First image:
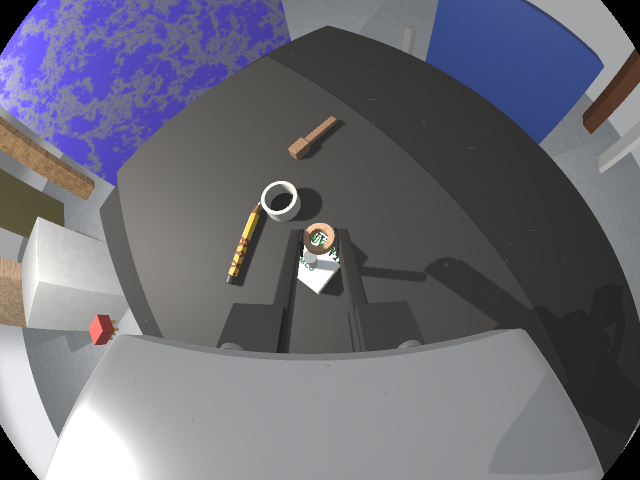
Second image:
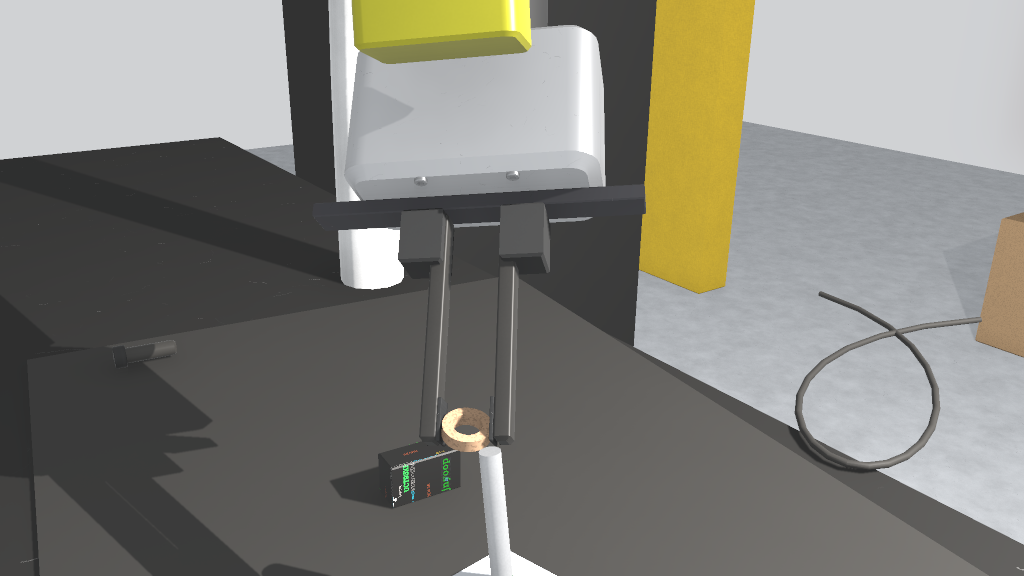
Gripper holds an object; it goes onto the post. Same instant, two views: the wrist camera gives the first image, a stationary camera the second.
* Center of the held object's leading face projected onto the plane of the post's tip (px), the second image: [469, 461]
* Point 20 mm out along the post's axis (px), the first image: [308, 251]
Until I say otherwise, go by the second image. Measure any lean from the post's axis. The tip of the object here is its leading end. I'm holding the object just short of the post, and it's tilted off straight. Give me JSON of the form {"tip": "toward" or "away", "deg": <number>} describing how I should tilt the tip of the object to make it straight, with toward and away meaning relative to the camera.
{"tip": "toward", "deg": 19}
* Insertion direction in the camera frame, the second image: [0.08, 0.96, 0.26]
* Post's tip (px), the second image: [489, 451]
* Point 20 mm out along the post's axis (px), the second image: [484, 399]
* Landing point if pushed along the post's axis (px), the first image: [320, 243]
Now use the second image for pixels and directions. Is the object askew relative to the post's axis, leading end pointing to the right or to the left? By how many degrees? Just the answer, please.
Left, 8°
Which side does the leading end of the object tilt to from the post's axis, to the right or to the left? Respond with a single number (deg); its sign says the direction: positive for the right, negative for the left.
-8
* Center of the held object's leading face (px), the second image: [466, 435]
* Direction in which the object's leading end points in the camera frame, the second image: [-0.08, 0.84, 0.54]
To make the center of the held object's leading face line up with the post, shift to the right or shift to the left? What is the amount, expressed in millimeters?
Right, 7.5 mm
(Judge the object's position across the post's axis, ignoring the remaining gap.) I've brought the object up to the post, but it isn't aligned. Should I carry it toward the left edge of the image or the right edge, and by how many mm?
The right edge, 7.5 mm
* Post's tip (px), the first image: [310, 256]
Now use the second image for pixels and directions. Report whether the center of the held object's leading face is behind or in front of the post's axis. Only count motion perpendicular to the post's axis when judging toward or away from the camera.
In front
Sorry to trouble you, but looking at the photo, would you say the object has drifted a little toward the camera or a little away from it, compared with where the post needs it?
toward
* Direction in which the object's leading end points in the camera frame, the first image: [0.21, 0.44, 0.87]
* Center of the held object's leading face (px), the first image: [320, 240]
